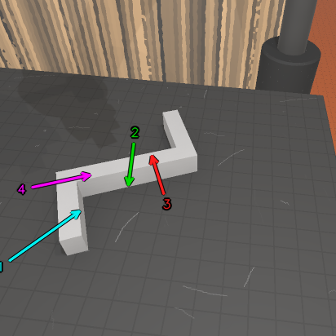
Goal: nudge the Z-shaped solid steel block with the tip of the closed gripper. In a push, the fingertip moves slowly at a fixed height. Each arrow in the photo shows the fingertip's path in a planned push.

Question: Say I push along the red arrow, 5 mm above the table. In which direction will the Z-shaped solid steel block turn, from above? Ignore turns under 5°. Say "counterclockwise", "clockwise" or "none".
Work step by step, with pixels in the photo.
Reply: The push goes from [163, 193] to [152, 156].
In the photo, it goes mostly up.
The center of mass is at [130, 171]. Projected to the push's height, it's at [131, 176].
The push's line passes right of the center of mass.
Pushing up, right of the center of mass, turns it counterclockwise.
Answer: counterclockwise
